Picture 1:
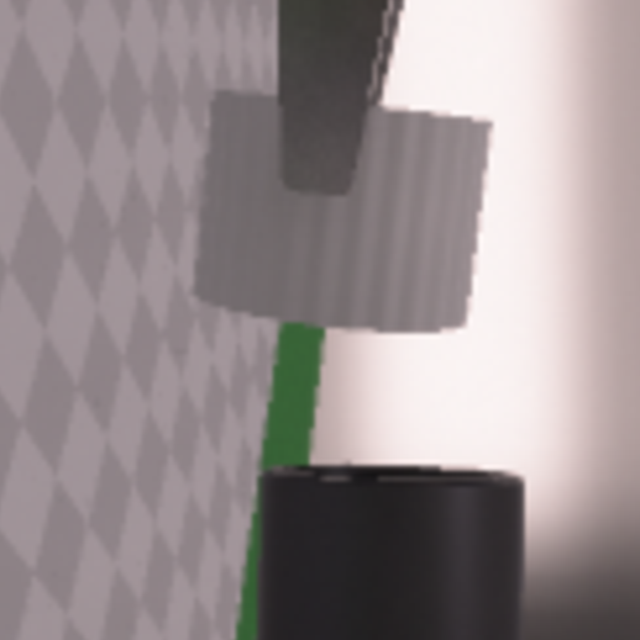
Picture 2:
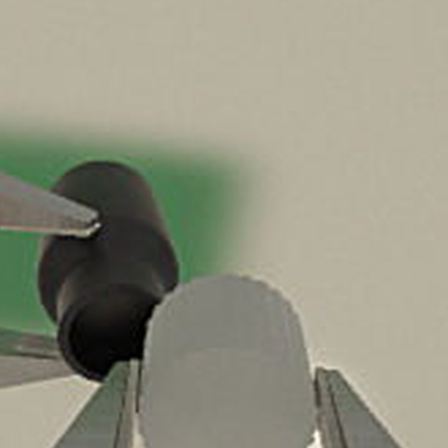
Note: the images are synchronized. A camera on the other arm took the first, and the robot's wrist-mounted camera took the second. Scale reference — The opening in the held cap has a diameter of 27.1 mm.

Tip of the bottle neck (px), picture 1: (391, 471)
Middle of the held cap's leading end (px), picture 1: (329, 307)
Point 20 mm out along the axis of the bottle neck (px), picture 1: (395, 261)
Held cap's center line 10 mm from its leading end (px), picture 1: (339, 217)
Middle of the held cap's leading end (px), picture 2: (224, 340)
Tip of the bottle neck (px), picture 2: (115, 336)
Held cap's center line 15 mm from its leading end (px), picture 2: (226, 391)
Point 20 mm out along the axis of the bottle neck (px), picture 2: (122, 390)
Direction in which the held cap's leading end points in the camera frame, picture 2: [0.03, -0.39, 0.92]
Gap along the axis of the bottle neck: 16.7 mm
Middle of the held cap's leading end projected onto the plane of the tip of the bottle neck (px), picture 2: (208, 300)
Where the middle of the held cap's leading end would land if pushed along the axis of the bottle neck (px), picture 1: (326, 458)
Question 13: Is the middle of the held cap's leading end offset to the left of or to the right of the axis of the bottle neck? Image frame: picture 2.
Right
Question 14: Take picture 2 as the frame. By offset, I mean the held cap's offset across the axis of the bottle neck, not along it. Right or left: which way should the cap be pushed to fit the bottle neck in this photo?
It should be pushed to the left.
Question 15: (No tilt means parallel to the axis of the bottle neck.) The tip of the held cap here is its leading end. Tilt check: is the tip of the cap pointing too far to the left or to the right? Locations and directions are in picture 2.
right
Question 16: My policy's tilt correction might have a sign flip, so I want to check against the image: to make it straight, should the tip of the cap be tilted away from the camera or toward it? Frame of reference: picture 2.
The tip should be tilted away from the camera.
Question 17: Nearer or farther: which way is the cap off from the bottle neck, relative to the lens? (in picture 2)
Nearer
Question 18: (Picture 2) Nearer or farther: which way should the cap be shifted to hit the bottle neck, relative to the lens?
Farther
